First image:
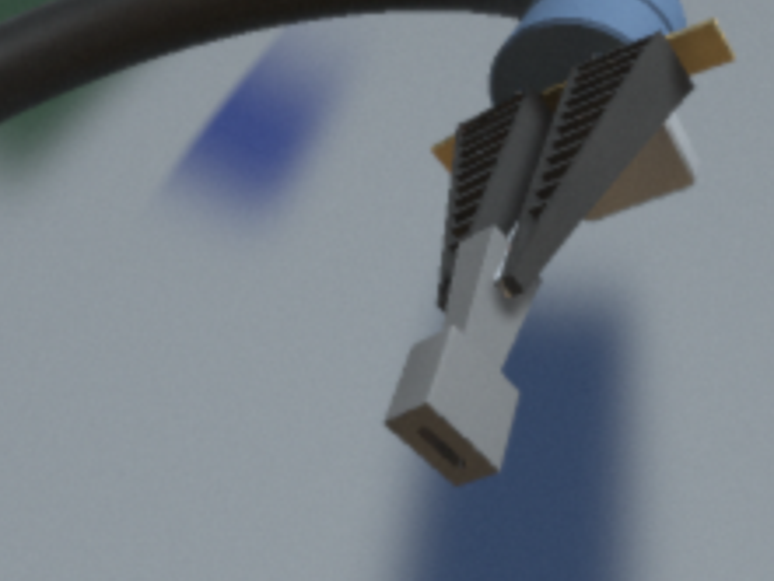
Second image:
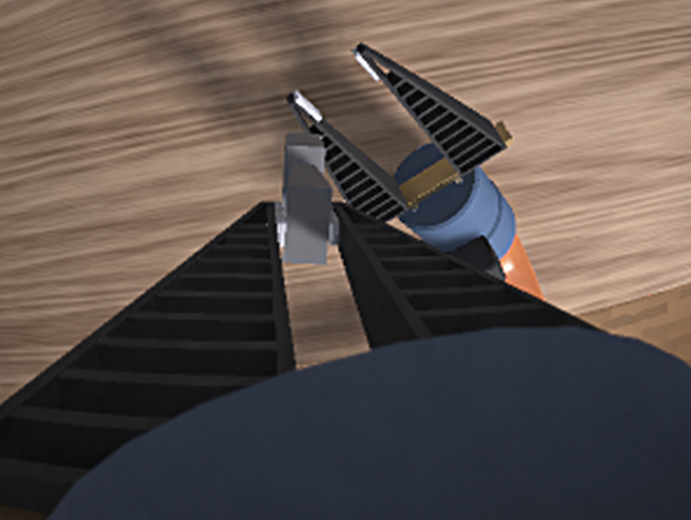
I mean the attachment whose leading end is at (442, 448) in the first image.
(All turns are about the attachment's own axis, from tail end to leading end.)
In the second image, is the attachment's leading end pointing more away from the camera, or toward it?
Away
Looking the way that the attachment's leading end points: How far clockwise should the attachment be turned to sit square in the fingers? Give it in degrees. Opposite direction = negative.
-2
